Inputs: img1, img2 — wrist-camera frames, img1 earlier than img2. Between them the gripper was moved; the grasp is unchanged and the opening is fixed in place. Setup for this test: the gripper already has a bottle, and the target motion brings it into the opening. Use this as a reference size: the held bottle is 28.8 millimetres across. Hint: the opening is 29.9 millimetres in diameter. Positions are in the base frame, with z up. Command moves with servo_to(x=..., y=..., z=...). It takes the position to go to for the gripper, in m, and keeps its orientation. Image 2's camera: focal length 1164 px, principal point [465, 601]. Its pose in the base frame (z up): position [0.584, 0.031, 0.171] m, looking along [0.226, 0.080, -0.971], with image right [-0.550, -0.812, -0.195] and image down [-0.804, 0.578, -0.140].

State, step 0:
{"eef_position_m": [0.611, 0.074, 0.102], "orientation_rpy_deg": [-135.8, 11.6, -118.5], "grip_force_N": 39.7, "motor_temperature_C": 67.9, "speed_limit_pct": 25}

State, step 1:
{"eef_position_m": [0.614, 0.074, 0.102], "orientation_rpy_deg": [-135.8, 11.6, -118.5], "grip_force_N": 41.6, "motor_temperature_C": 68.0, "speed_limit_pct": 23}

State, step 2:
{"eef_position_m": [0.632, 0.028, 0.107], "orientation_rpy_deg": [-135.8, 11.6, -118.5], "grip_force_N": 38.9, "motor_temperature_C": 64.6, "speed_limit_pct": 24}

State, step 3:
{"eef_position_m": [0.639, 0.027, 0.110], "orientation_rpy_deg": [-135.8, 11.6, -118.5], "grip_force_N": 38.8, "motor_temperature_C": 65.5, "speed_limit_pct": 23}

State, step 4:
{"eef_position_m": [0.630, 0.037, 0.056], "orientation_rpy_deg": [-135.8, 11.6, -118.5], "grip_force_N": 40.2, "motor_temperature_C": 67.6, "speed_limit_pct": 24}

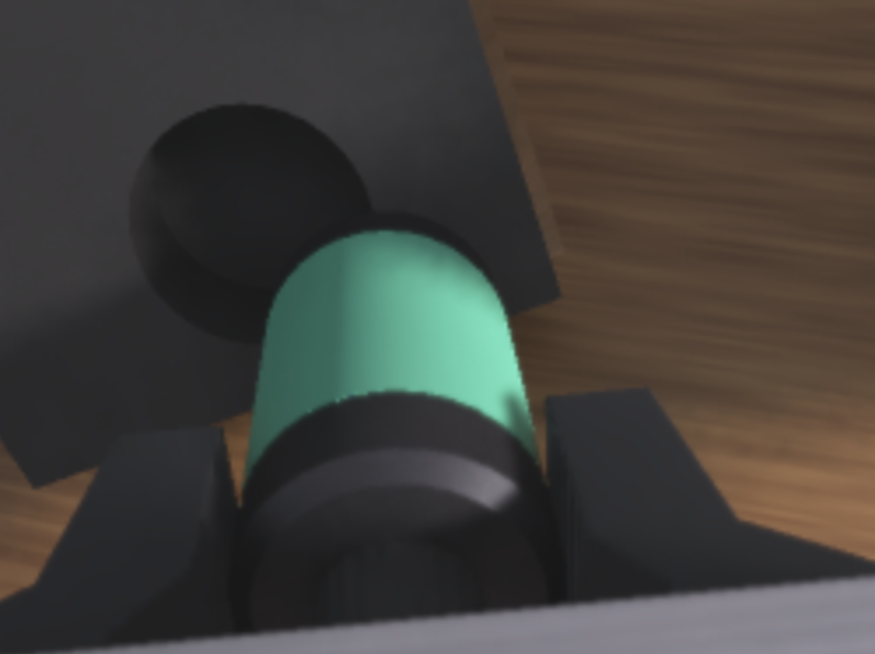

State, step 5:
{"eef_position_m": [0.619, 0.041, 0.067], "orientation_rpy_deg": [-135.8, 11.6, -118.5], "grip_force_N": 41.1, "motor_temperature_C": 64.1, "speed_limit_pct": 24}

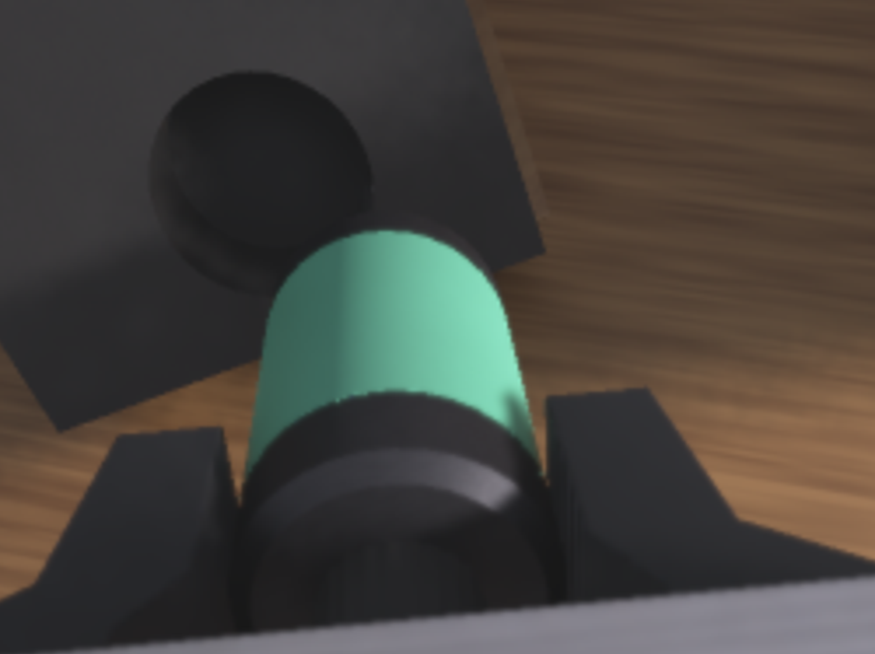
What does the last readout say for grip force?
41.1 N
